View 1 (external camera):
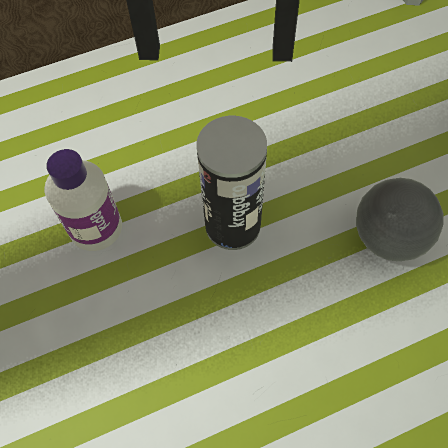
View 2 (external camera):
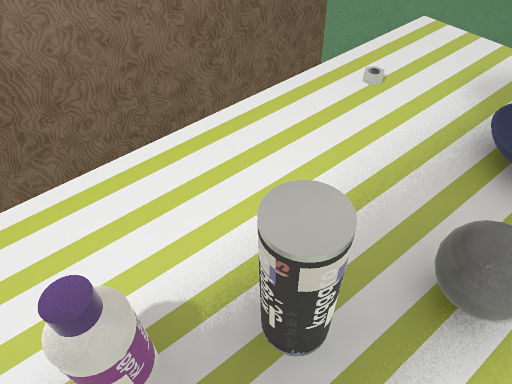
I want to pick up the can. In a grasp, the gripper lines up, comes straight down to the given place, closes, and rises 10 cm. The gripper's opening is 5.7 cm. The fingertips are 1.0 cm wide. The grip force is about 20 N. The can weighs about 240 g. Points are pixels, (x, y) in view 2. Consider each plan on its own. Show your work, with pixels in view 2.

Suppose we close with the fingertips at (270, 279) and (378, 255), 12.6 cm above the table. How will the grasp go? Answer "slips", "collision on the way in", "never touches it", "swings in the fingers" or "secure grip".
Way in: clear.
The fingers overlap it by 0.8 cm from their tips.
They meet a corner or a slope.
That's too steep for friction to hold.
Answer: slips

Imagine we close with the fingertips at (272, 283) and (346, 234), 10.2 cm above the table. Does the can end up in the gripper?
Way in: clear.
The fingers overlap it by 3.2 cm from their tips.
Width at the pads: 5.2 cm
Once gripped, the pads press on it about 10° from head-on.
Weight: about 240 g
Center of mass: (299, 278), 0.8 cm horizontally from the middle of where it's gripped
The pads can hold that.
Answer: Yes.

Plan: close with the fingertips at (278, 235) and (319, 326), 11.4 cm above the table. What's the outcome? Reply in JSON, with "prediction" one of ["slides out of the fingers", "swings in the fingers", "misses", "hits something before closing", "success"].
Way in: a finger hits the can at (270, 215).
Answer: {"prediction": "hits something before closing"}

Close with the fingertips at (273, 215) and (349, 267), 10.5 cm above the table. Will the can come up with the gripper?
Way in: clear.
The fingers overlap it by 2.9 cm from their tips.
Width at the pads: 5.2 cm
Once gripped, the pads press on it head-on.
Weight: about 240 g
Center of mass: (299, 278), 0.6 cm horizontally from the middle of where it's gripped
The pads can hold that.
Answer: Yes.

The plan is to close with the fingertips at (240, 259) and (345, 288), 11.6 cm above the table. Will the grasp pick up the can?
Way in: clear.
The fingers overlap it by 1.8 cm from their tips.
They meet a corner or a slope.
That's too steep for friction to hold.
Answer: No.
